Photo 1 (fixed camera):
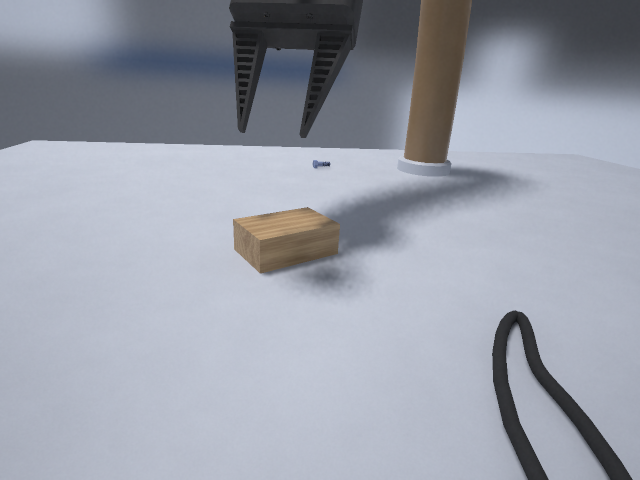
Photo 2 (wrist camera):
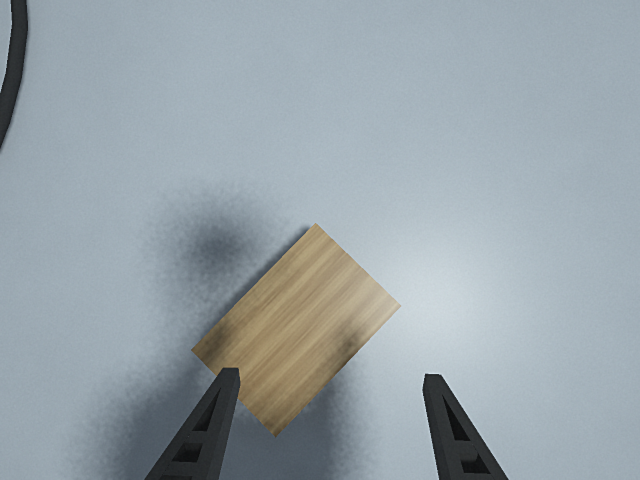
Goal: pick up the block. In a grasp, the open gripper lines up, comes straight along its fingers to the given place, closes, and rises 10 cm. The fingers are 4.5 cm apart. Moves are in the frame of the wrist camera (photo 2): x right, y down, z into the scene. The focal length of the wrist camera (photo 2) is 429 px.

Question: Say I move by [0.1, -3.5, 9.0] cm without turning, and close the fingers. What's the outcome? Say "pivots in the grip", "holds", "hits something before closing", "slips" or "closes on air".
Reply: hits something before closing
